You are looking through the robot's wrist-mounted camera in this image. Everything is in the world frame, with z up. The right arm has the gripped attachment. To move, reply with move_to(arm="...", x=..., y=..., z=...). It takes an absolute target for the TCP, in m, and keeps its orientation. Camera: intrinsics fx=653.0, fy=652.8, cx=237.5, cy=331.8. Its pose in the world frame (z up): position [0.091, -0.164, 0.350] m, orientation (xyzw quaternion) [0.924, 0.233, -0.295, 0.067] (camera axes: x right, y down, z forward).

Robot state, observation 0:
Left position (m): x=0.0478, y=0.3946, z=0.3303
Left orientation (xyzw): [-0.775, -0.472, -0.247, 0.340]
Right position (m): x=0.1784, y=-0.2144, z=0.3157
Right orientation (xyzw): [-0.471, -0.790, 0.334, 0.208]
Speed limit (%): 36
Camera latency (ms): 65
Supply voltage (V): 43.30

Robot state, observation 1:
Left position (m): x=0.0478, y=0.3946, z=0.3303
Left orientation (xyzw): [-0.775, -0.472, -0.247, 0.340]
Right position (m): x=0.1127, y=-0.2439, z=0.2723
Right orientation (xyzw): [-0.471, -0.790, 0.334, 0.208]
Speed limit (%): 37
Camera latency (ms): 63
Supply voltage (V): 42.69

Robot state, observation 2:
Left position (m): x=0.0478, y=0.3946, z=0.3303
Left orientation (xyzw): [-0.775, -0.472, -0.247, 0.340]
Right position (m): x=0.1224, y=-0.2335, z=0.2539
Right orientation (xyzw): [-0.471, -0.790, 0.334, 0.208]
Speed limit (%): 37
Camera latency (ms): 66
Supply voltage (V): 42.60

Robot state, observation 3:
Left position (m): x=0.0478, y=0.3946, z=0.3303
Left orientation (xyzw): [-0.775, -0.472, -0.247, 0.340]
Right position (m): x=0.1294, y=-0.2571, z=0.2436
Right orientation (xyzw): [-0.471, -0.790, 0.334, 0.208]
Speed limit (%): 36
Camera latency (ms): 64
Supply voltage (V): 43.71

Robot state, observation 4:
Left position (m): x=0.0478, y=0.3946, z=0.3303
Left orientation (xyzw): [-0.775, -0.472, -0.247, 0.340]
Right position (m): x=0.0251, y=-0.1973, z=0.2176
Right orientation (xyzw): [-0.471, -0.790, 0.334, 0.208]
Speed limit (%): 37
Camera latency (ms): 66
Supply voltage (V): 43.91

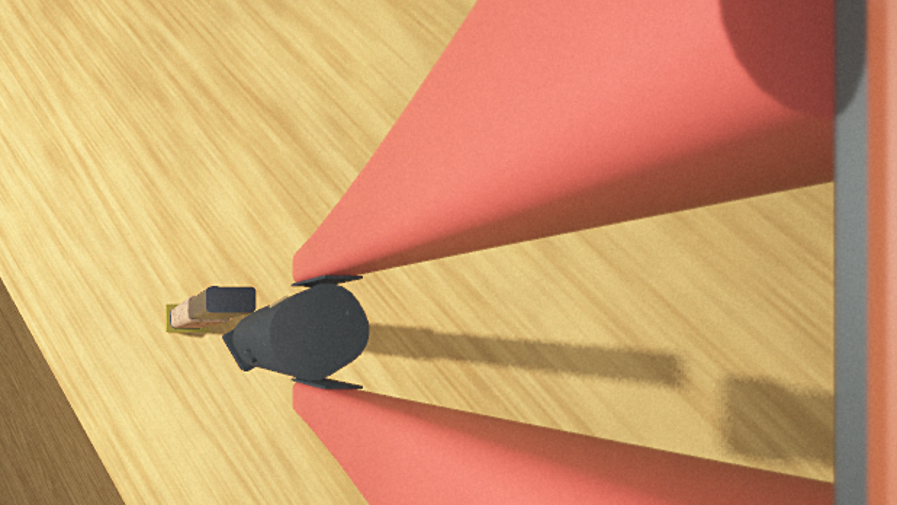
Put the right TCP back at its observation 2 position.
move_to(arm="right", x=0.1224, y=-0.2335, z=0.2539)
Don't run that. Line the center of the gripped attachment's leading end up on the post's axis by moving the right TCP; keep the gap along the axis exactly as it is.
move_to(arm="right", x=0.0135, y=-0.1886, z=0.2236)
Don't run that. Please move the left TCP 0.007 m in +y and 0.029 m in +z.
move_to(arm="left", x=0.0478, y=0.4016, z=0.3593)
